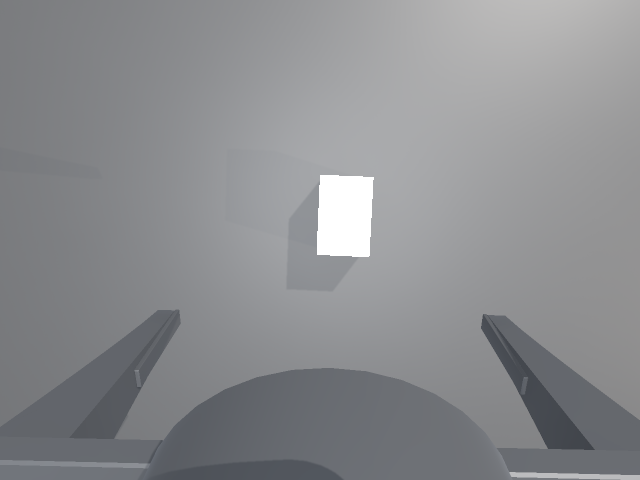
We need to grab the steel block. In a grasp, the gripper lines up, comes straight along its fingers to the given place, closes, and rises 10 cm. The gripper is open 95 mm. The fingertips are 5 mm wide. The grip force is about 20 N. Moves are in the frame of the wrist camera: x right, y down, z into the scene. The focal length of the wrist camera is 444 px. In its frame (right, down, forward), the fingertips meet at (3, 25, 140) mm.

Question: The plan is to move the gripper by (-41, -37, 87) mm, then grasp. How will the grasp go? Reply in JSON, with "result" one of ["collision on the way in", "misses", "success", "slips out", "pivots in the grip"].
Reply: {"result": "collision on the way in"}

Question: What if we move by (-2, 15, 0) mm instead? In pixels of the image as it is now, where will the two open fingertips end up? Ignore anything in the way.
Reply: (174, 364) and (475, 370)

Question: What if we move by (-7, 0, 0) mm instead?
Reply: (157, 316) and (458, 320)

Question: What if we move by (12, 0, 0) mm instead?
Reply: (219, 316) and (521, 320)

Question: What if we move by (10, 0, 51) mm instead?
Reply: (240, 295) and (461, 299)

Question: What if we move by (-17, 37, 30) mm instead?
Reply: (161, 398) and (408, 403)

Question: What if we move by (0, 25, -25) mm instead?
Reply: (149, 430) and (517, 438)
